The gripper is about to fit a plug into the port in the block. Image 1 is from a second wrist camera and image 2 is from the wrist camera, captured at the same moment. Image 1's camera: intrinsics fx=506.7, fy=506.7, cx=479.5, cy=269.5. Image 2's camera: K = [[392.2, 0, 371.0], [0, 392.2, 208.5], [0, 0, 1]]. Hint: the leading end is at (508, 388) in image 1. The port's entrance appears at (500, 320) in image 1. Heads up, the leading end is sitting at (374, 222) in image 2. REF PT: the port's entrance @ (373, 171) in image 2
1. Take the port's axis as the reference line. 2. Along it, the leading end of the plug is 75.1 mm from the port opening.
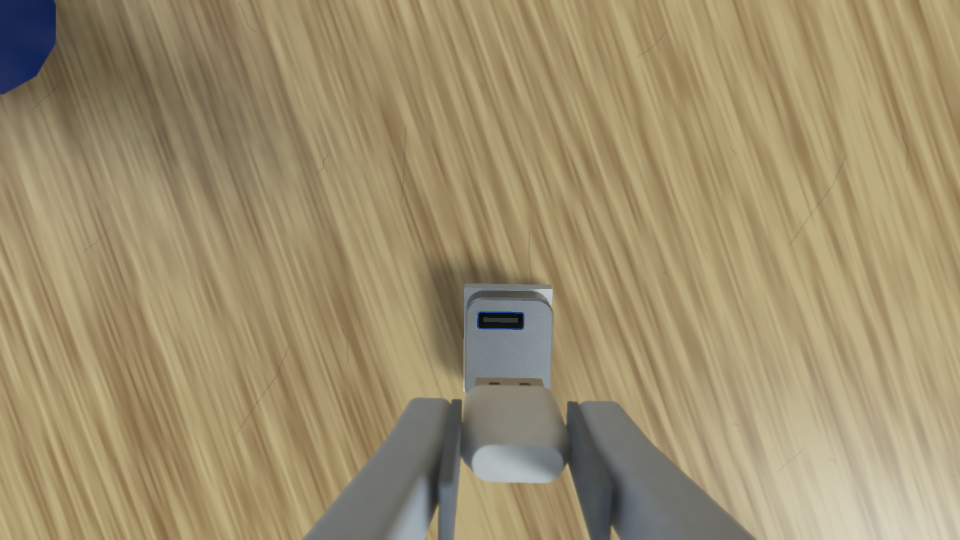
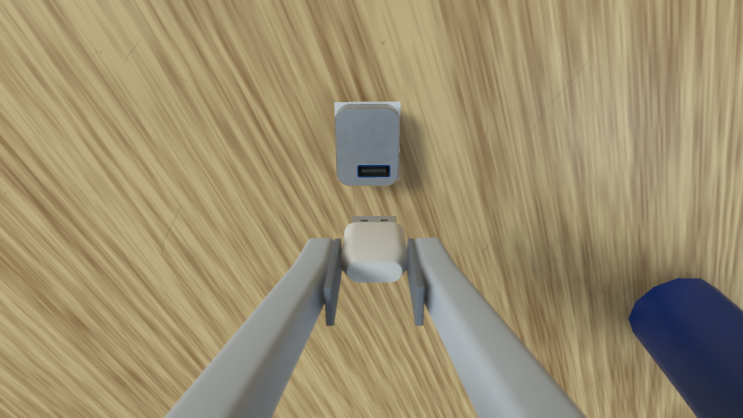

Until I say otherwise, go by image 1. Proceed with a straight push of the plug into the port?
Yes. It's lined up and straight, so slide it straight in.
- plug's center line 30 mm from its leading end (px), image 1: (514, 441)
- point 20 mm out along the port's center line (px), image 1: (502, 333)
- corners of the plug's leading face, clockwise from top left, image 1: (475, 376), (542, 378), (541, 399), (474, 398)
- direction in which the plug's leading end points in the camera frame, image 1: [0.01, -0.15, 0.99]
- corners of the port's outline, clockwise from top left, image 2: (358, 165), (389, 165), (389, 176), (358, 176)
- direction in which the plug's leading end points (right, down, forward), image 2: [0.01, -0.37, 0.93]
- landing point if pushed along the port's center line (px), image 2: (374, 171)
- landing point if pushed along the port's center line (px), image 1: (500, 320)
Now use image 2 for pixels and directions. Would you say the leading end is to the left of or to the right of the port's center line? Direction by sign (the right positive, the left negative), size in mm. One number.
0.1
